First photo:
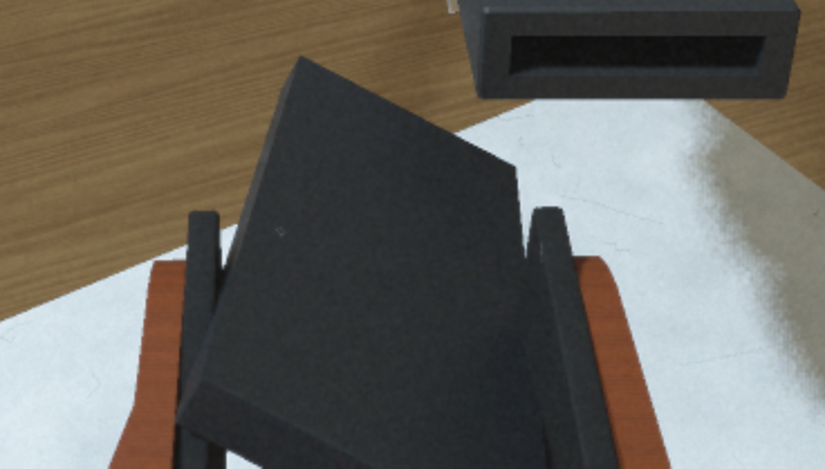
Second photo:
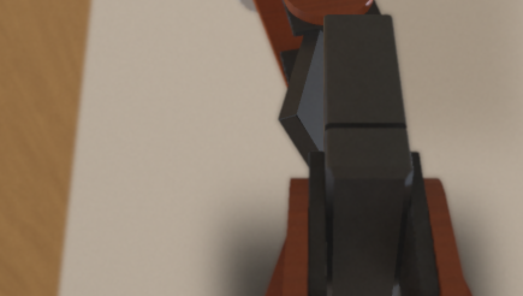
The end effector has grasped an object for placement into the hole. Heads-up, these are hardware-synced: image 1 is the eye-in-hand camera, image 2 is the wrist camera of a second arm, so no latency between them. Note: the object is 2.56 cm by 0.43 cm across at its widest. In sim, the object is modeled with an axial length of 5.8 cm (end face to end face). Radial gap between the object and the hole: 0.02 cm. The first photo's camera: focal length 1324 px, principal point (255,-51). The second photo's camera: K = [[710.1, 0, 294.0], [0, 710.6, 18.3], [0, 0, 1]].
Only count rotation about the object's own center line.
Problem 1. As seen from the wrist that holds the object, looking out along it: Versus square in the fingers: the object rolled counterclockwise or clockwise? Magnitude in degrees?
clockwise, 27 degrees

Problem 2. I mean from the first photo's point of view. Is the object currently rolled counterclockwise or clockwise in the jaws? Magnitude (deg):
clockwise, 27 degrees

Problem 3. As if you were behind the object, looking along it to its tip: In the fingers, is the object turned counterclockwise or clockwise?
clockwise

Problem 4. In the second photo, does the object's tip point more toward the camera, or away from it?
toward

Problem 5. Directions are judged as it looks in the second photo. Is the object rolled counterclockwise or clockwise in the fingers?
counterclockwise
